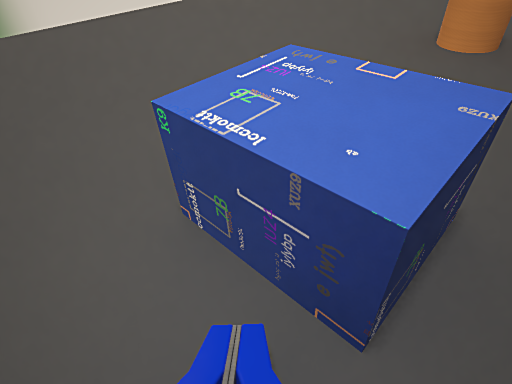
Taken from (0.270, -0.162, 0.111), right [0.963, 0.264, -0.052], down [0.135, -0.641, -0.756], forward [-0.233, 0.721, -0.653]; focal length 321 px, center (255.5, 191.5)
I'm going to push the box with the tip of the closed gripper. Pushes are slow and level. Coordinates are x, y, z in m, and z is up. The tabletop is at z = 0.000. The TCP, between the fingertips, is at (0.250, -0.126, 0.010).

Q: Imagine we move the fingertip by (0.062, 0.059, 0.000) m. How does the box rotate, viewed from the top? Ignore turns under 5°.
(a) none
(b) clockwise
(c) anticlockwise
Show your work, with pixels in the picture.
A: The push goes from (239, 361) to (438, 247).
In the picture, it goes mostly right.
The center of mass is at (318, 165). Projected to the push's height, it's at (315, 199).
The push's line passes below the center of mass.
Pushing right, below the center of mass, turns it counterclockwise.
Answer: c

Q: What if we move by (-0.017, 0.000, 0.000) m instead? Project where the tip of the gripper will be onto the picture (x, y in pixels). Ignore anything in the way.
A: (188, 347)

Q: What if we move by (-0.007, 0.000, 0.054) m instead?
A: (180, 238)

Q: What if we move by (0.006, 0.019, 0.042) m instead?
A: (271, 221)
